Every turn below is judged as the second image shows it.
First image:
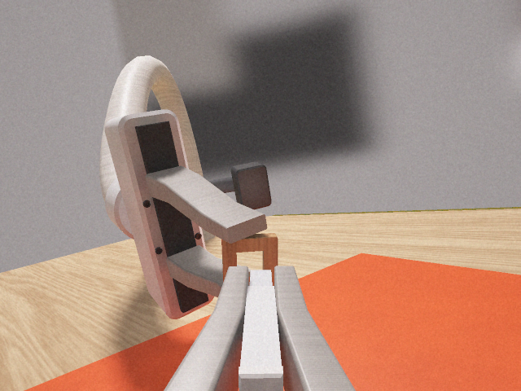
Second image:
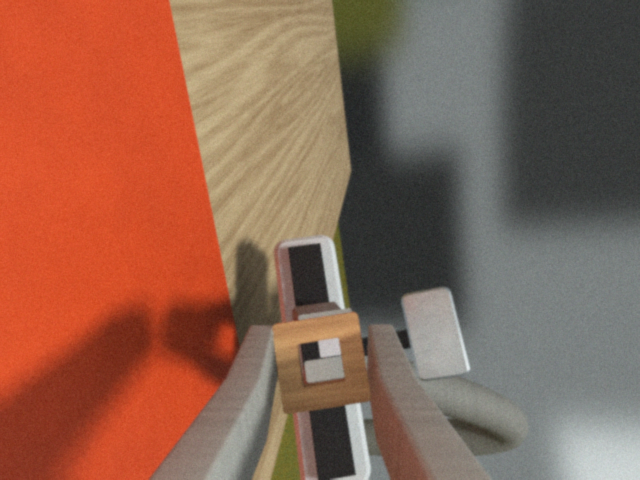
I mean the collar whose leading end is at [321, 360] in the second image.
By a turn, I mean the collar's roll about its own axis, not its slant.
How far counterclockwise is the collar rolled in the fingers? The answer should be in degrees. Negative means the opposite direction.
8
